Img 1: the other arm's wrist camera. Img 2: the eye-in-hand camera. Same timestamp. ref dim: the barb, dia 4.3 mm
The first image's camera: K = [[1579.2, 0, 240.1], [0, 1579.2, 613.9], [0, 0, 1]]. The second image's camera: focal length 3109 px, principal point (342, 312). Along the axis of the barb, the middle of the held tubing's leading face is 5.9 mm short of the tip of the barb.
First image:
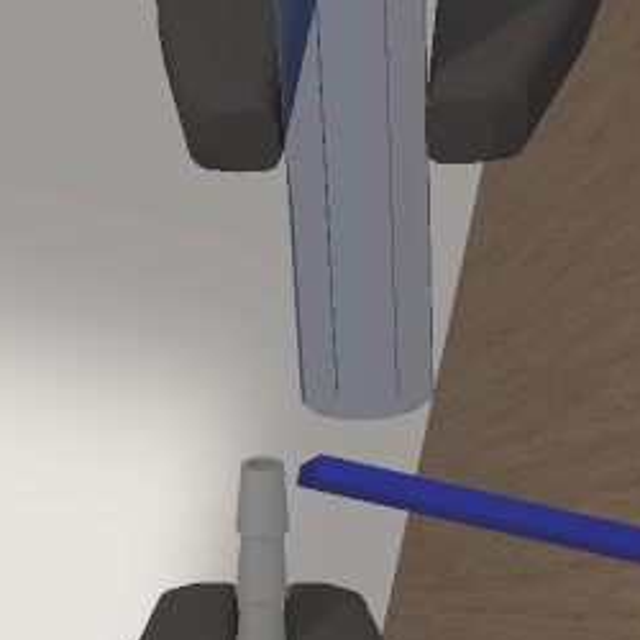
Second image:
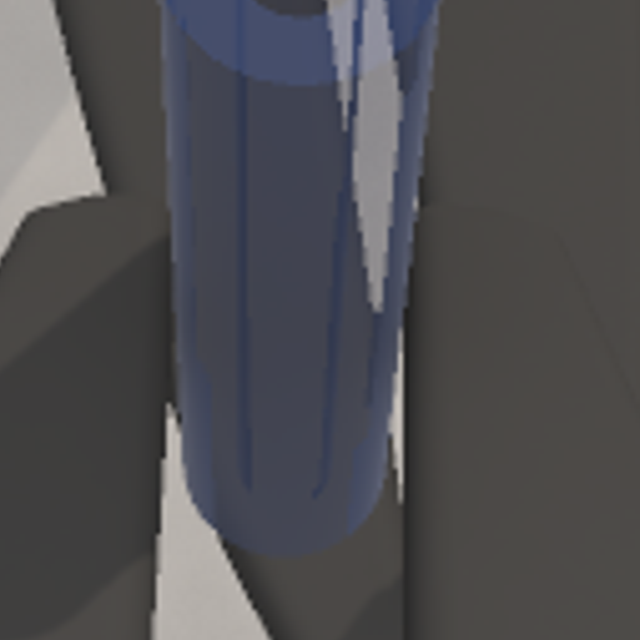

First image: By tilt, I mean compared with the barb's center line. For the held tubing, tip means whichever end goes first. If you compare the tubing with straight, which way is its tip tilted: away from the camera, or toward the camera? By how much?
Away from the camera, 4 degrees
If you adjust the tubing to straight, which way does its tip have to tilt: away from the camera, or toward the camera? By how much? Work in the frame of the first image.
Toward the camera, 4 degrees
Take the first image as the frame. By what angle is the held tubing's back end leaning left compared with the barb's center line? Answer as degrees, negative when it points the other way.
4
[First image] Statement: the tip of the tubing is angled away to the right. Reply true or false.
true
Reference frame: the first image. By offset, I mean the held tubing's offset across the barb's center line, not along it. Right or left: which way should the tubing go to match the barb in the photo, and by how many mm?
Left, 8 mm
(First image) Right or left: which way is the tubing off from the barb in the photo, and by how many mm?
Right, 8 mm
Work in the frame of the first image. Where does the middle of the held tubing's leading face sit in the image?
(367, 396)
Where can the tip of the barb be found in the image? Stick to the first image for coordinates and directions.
(262, 464)
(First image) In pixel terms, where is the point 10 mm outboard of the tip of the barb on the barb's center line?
(263, 340)
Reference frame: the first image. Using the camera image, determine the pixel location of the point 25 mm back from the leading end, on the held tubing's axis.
(353, 57)
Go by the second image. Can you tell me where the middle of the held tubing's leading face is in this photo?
(284, 463)
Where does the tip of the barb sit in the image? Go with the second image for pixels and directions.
(445, 489)
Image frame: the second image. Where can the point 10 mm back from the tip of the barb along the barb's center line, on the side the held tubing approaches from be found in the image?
(443, 432)
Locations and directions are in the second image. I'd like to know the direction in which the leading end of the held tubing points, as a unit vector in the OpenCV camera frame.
[-0.03, 0.41, 0.91]
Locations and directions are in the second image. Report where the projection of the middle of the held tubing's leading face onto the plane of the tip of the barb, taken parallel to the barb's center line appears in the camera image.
(290, 495)
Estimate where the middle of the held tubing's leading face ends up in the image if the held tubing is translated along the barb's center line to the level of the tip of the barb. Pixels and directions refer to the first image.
(364, 468)
